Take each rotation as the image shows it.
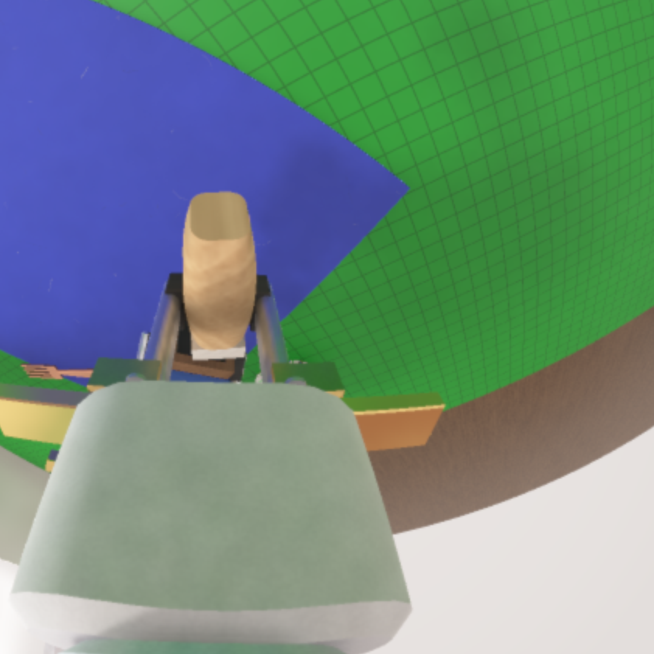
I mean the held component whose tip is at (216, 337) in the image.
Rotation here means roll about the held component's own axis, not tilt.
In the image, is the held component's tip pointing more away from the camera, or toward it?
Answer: away
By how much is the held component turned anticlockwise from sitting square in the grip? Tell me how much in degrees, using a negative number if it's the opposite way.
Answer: 5
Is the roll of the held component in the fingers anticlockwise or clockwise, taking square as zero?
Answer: anticlockwise
